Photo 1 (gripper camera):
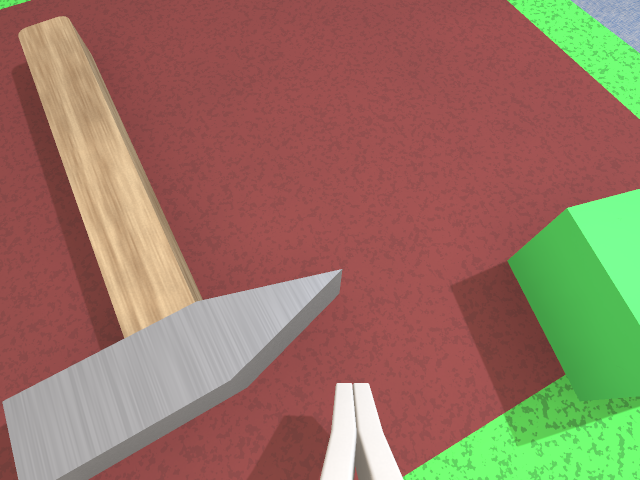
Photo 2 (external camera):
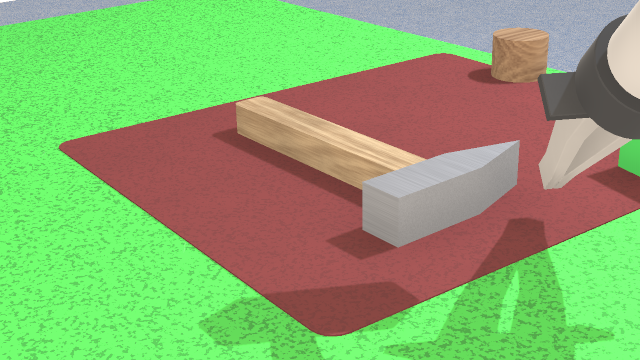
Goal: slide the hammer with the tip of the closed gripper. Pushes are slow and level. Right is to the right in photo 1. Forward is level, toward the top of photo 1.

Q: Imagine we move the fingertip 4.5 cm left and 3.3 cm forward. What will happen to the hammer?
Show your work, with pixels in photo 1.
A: The push goes from [351, 402] to [230, 309].
In photo 1, it goes mostly left.
The center of mass is at [165, 347]. Projected to the push's height, it's at [156, 342].
The push's line passes above the center of mass.
Pushing left, above the center of mass, turns it counterclockwise.
Answer: It slides, and turns counterclockwise by about 20° (seen from above).

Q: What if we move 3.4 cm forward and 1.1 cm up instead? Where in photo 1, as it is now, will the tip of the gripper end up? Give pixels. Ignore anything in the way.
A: [350, 298]

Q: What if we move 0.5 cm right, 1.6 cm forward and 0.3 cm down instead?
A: [362, 355]
